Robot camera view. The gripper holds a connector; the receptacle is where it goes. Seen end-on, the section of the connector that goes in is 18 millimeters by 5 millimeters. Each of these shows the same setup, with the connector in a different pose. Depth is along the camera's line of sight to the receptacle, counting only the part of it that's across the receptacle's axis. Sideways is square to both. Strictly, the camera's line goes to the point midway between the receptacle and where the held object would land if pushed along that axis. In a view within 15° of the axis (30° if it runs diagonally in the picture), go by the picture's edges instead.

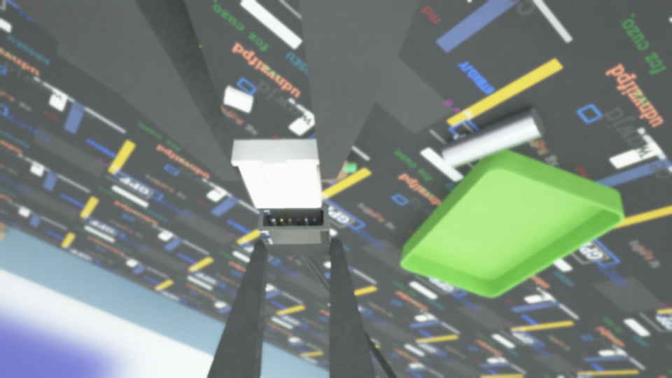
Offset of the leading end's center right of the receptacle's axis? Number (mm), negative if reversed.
0.0
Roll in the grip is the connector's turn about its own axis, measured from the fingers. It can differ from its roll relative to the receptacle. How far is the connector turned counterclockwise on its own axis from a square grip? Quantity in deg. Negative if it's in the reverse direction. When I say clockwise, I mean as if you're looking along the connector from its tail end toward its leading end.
0
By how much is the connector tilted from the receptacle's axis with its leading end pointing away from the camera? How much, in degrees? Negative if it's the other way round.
0
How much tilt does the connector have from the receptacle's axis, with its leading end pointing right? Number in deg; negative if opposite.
0
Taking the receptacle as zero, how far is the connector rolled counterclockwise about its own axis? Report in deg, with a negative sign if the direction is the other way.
0
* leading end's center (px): (288, 200)

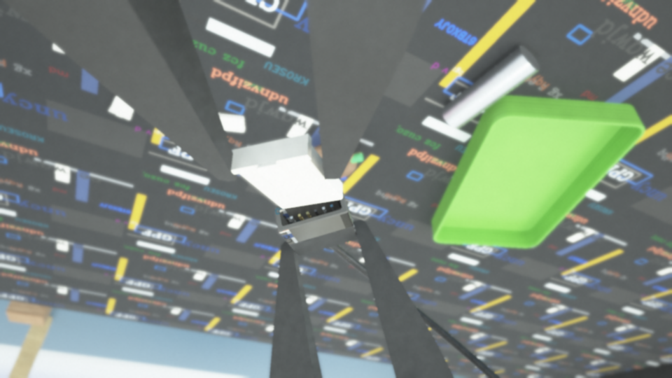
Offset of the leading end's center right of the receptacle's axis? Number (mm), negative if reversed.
+2.3
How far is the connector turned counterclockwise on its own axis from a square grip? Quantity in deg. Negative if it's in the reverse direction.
0
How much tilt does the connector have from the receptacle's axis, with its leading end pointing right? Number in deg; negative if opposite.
+9
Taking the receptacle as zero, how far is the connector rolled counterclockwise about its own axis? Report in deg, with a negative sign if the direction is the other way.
-13
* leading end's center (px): (312, 196)

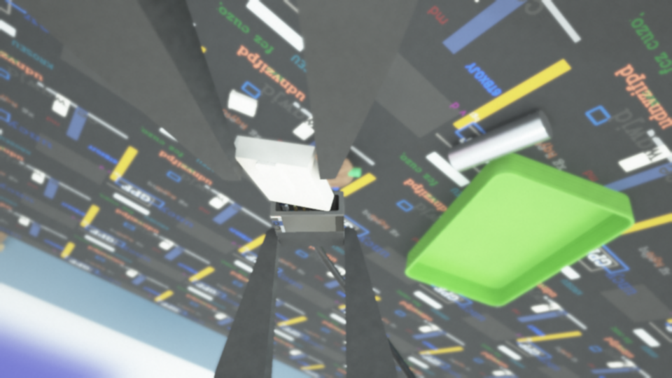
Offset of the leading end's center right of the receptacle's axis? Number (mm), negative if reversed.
-1.4
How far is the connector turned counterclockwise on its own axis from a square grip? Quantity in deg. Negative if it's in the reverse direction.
-16
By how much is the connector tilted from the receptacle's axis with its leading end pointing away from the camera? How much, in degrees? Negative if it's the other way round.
+2
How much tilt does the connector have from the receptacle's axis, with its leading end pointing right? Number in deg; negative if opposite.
+11
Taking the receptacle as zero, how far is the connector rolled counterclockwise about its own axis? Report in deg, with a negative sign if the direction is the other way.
-16
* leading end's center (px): (301, 197)

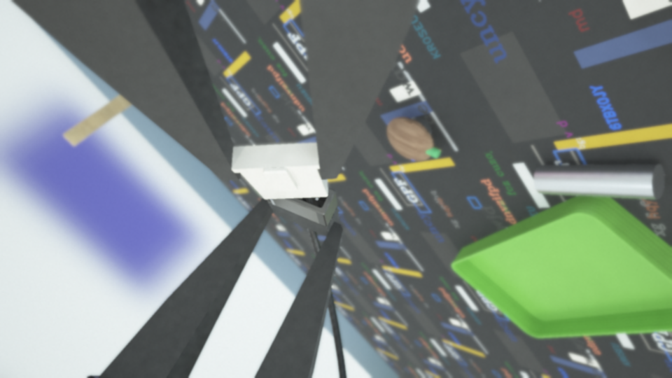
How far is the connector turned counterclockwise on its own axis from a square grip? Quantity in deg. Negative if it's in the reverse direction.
0
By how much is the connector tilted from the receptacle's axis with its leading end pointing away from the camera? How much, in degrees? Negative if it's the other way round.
+4
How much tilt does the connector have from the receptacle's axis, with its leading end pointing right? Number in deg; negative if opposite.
+4
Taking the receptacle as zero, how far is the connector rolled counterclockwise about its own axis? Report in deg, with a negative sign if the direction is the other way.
+25
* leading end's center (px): (295, 189)
